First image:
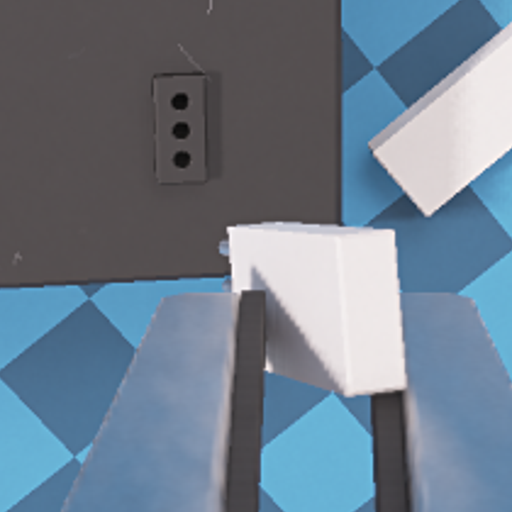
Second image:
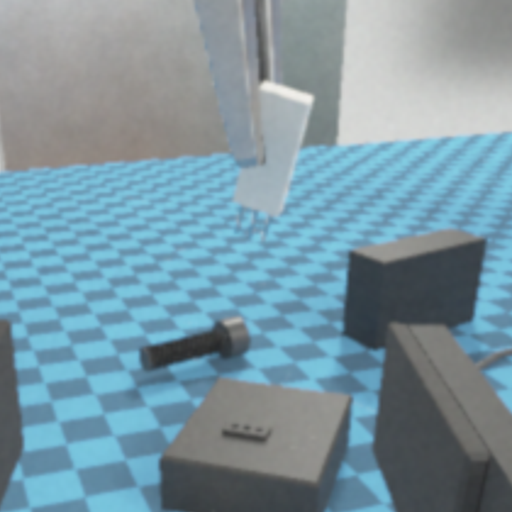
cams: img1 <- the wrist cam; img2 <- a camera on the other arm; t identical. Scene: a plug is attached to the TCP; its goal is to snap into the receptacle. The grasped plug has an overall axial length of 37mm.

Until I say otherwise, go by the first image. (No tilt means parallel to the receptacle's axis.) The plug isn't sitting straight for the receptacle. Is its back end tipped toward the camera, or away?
Toward
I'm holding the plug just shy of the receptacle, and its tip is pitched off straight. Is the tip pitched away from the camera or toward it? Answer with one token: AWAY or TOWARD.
AWAY
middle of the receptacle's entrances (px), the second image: (246, 427)
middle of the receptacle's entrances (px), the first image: (181, 131)
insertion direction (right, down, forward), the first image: [-0.15, -0.28, 0.95]
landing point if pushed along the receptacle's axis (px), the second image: (246, 427)
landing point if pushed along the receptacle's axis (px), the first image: (181, 132)
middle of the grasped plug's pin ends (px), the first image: (229, 286)
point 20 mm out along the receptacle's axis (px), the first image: (196, 178)
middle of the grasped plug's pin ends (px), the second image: (249, 237)
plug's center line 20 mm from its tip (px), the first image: (299, 299)
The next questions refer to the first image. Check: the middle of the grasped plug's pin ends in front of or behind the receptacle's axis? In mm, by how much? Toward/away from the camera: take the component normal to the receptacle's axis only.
0 mm
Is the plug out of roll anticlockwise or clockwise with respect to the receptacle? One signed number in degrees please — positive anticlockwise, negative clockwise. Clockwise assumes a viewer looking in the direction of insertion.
+0.5
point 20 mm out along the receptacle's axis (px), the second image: (247, 363)
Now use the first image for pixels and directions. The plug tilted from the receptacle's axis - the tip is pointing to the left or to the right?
left
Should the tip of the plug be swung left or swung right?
It should be swung right.
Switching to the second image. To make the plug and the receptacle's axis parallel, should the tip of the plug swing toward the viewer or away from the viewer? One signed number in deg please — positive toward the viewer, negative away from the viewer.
+15.0
